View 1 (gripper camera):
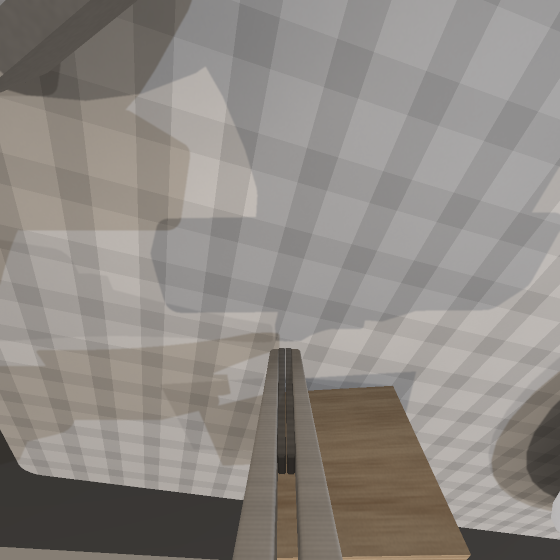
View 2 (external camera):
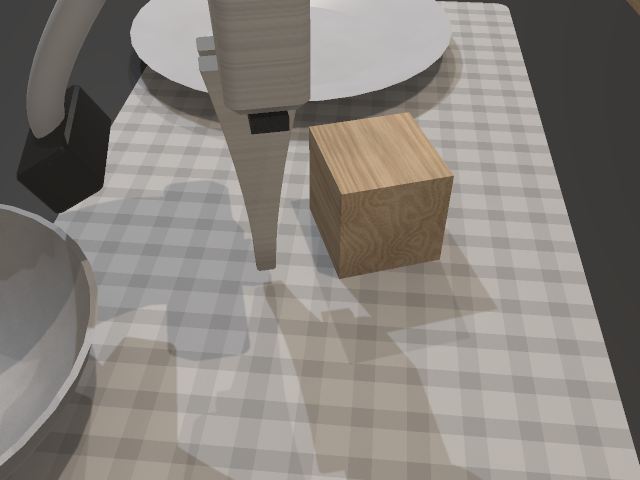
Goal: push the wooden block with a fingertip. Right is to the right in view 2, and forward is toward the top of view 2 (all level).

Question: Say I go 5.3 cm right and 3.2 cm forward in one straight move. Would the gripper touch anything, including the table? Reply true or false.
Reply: true
